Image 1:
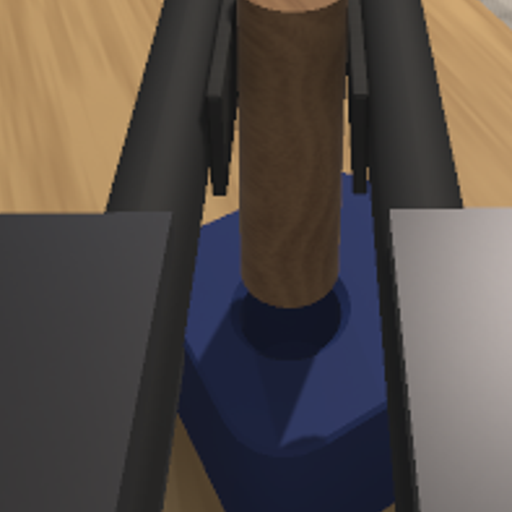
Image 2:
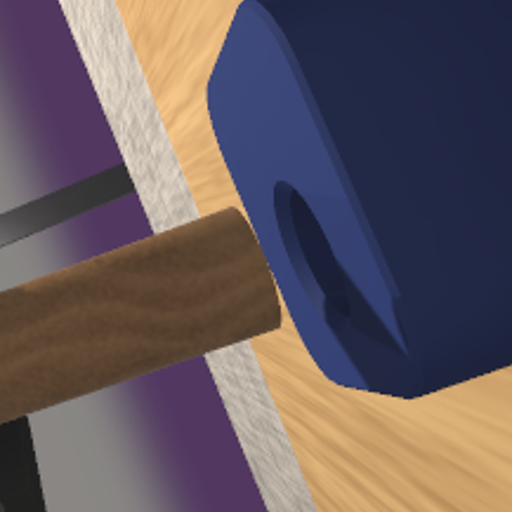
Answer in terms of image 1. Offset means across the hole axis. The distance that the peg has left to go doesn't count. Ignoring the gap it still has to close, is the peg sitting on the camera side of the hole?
No
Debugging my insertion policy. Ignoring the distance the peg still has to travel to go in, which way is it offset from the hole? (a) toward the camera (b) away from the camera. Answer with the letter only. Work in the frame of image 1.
b
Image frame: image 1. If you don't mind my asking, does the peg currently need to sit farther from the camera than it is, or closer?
closer
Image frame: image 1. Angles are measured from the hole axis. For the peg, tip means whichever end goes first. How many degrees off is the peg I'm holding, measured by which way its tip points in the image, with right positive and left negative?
-2°
